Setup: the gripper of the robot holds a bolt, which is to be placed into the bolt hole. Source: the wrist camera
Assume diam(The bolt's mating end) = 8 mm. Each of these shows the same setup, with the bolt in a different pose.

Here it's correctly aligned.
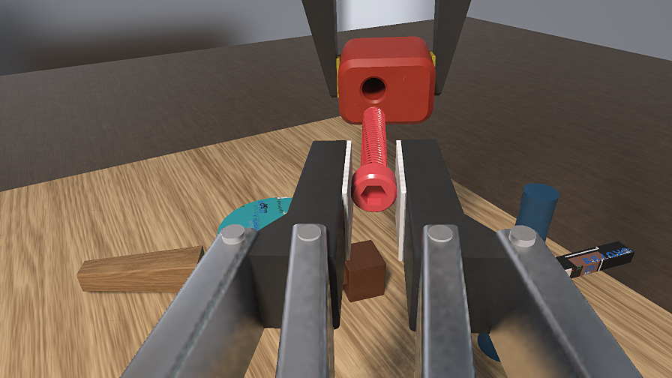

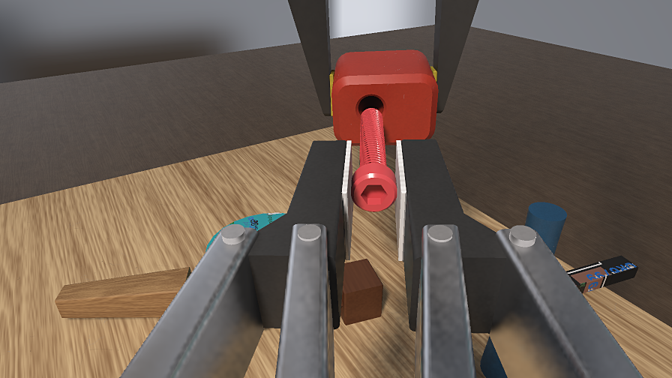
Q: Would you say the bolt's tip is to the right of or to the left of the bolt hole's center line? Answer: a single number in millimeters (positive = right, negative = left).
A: 0.0
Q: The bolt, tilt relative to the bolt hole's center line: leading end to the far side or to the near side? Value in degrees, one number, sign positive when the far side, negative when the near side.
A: 0
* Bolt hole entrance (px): (371,109)
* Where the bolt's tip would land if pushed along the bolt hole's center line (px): (371,110)

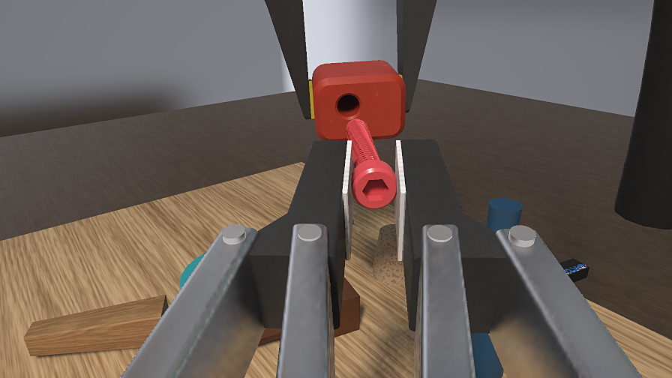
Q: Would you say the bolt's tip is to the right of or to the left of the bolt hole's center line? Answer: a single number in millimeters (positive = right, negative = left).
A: 0.4
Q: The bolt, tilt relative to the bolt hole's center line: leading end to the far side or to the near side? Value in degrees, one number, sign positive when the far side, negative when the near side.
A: 0
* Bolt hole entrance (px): (348,106)
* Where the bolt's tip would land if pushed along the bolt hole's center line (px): (349,106)

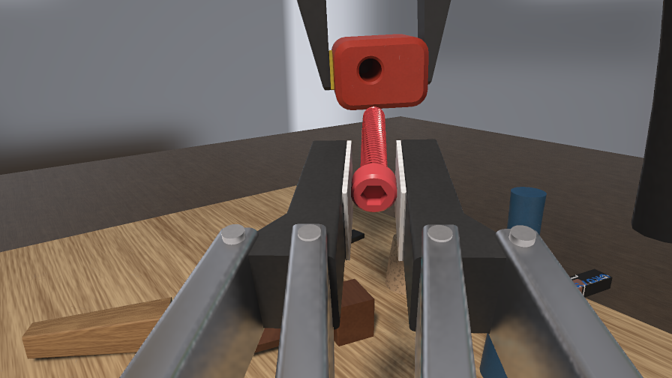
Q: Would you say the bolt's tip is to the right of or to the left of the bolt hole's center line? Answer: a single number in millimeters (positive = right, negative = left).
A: -2.2
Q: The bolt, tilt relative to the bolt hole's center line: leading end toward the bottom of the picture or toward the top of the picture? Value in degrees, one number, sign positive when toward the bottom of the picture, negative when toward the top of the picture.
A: -13
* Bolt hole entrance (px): (370,70)
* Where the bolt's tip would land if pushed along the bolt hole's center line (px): (364,101)

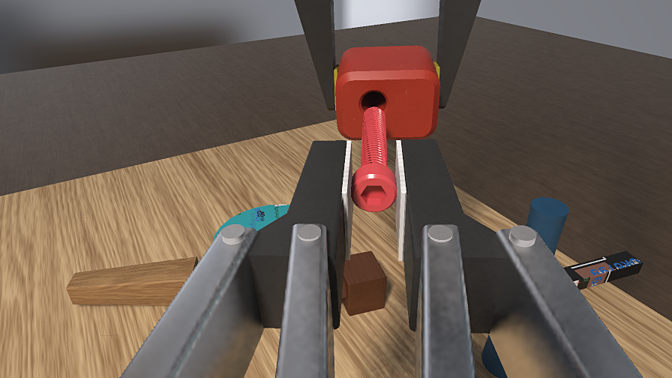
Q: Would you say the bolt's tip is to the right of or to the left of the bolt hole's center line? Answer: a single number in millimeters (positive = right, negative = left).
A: 0.1
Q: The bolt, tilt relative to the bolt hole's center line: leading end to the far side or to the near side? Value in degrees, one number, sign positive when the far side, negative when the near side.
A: 0
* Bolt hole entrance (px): (373,104)
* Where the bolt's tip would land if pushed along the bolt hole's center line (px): (374,104)

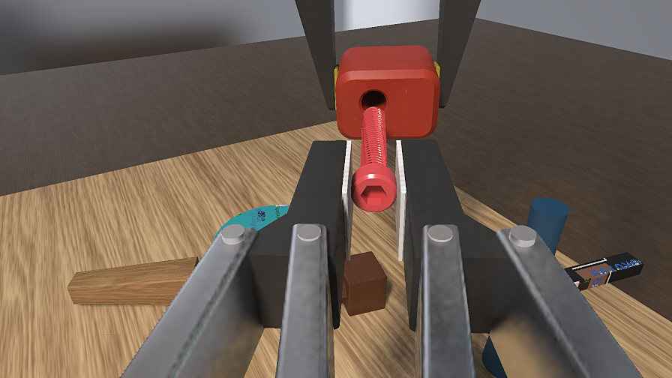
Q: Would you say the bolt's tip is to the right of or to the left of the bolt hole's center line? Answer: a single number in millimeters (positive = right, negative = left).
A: 0.0
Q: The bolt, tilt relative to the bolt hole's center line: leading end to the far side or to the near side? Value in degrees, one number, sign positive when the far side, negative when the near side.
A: 0
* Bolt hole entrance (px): (373,103)
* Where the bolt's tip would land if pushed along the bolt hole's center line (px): (373,104)

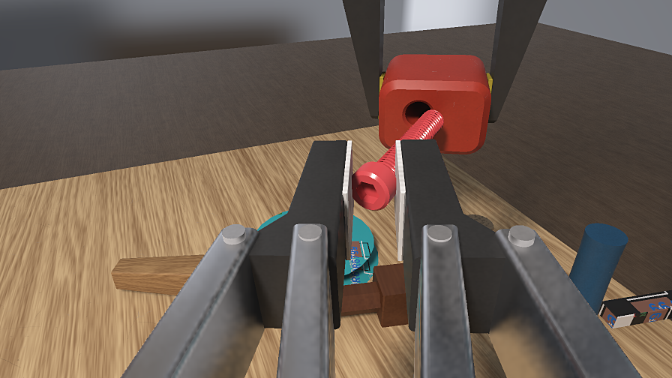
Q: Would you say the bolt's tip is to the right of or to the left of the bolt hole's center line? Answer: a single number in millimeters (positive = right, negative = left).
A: 5.3
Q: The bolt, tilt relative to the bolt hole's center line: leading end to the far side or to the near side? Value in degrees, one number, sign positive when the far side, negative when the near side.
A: -1
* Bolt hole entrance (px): (418,115)
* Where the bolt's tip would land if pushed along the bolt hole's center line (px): (433,113)

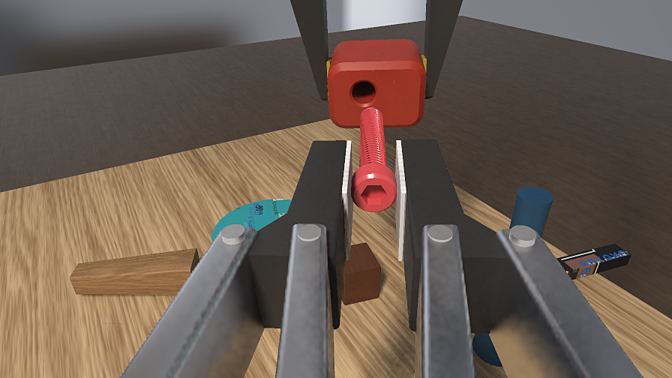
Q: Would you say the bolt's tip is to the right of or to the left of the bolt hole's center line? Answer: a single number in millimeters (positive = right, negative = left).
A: 3.1
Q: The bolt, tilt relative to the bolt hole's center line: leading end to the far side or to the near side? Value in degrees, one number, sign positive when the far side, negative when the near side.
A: 0
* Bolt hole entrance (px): (363,93)
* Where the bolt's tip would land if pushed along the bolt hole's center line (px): (371,93)
